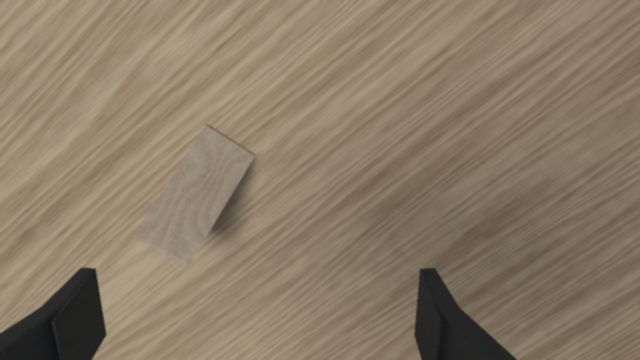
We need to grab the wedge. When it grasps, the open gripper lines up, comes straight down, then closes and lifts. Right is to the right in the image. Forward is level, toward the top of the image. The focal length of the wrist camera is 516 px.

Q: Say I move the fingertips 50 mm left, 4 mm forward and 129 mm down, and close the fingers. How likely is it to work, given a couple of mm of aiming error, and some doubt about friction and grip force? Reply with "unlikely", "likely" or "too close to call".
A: unlikely

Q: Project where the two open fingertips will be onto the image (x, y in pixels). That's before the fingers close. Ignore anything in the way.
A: (100, 153) and (276, 154)

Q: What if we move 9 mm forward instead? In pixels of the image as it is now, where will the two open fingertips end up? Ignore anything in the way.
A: (96, 276) and (418, 276)

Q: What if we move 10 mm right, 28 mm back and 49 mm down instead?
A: (184, 290) and (414, 290)

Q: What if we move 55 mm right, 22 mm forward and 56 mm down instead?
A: (296, 167) and (538, 168)
